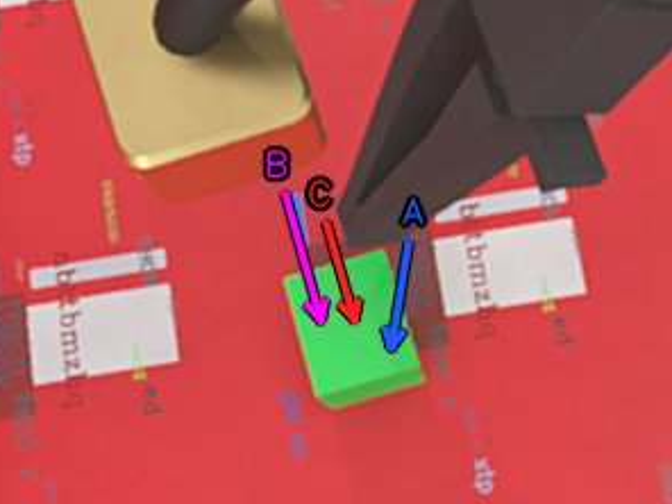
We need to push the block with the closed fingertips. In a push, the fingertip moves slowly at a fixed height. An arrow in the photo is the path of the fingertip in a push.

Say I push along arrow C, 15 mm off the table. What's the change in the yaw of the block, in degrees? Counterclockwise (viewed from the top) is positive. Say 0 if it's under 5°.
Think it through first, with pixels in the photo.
The push goes from (326, 223) to (354, 320).
In the photo, it goes mostly down.
The center of mass is at (357, 332).
The push's line passes through the center of mass.
Pushing down, through the center of mass, slides it with almost no turn.
Answer: 0
